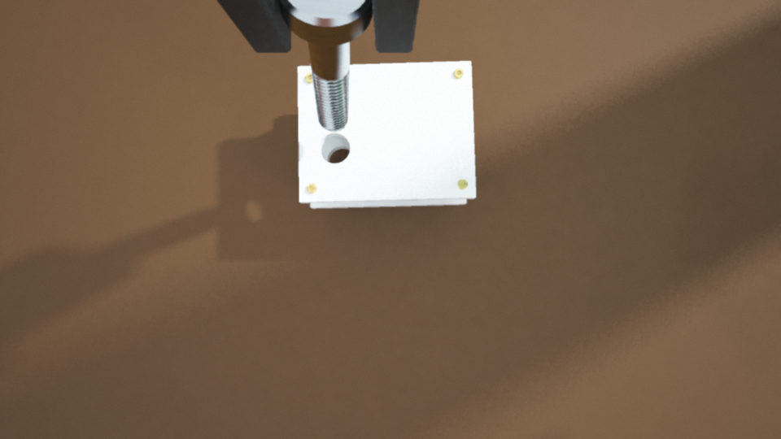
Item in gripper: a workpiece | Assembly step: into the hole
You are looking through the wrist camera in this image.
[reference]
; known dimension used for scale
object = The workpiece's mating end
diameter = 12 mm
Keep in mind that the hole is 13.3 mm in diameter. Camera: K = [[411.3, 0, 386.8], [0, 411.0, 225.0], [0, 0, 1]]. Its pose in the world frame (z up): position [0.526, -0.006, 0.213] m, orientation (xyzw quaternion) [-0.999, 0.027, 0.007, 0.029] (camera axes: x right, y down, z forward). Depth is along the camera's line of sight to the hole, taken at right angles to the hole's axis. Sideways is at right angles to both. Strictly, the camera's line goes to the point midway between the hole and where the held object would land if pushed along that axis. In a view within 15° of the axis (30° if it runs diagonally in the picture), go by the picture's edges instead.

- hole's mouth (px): (334, 148)
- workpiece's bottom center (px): (333, 118)
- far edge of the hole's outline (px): (327, 134)
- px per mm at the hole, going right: 2.4
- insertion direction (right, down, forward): [0.02, 0.06, 1.00]
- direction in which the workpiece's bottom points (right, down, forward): [-0.10, 0.22, 0.97]
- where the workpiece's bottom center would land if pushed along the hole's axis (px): (338, 131)

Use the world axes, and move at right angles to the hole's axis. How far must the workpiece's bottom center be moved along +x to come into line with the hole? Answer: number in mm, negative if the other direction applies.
-2

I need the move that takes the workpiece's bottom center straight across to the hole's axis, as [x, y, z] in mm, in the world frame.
[-2.1, -7.3, 0.0]

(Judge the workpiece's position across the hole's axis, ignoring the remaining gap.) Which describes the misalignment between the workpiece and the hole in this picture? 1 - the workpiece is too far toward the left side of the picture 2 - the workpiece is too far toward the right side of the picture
2

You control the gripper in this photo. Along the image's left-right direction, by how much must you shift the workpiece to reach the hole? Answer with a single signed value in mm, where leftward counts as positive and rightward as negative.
+5 mm

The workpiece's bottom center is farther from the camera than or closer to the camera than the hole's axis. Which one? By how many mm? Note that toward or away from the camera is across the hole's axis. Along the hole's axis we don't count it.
6 mm farther

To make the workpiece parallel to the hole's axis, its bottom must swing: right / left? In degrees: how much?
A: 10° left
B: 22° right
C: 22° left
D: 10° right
D

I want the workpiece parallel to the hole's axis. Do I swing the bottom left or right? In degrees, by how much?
10° right

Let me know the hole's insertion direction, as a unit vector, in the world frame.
[0.00, 0.00, -1.00]

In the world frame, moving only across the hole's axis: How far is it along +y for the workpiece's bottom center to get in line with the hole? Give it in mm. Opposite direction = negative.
-7

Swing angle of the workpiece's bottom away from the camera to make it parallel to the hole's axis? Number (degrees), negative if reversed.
5

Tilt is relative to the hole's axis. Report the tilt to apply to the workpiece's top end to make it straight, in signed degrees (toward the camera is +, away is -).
+5°
